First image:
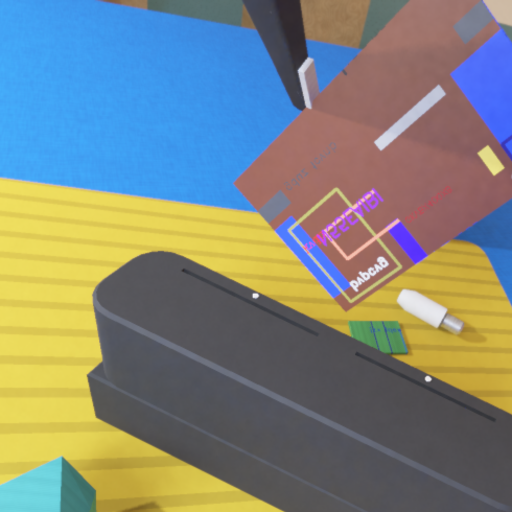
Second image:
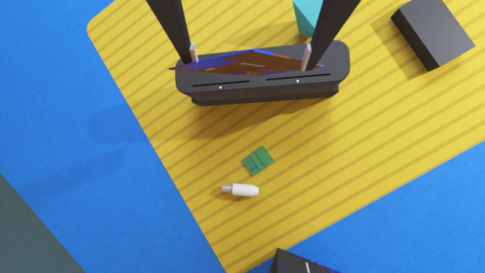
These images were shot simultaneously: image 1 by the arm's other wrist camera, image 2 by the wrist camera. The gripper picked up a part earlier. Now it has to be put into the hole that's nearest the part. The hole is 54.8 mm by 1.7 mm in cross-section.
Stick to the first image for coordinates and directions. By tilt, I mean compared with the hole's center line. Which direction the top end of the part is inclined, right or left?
It is inclined to the right.
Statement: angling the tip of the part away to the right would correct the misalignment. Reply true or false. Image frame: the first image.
true
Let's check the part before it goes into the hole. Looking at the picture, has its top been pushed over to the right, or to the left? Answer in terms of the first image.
Right
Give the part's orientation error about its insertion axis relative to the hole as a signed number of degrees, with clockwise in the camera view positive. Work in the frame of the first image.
3°
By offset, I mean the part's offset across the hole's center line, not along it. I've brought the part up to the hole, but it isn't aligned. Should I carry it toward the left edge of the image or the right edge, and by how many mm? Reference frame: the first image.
The left edge, 10.3 mm
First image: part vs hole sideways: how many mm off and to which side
10.3 mm, right
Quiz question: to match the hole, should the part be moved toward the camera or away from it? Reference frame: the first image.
Away from it
